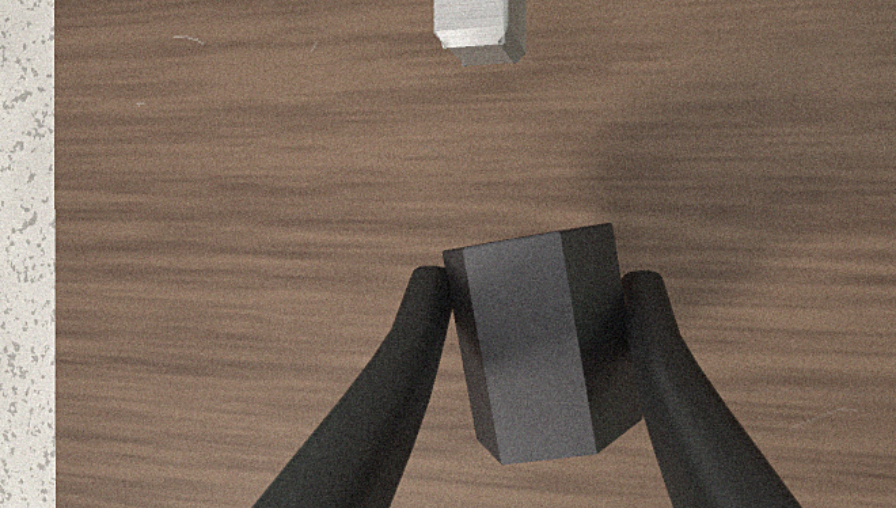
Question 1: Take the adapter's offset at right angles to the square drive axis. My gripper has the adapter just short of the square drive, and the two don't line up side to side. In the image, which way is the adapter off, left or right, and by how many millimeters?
Right, 7 mm

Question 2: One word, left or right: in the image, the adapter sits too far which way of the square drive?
right

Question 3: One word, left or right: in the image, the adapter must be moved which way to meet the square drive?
left

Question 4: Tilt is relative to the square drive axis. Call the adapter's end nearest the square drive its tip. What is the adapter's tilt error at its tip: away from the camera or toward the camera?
The tip is off by 3° toward the camera.

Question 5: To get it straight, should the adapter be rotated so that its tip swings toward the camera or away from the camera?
Away from the camera

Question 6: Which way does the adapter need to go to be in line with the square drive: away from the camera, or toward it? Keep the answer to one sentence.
It needs to go away from the camera.

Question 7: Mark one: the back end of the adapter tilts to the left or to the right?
right
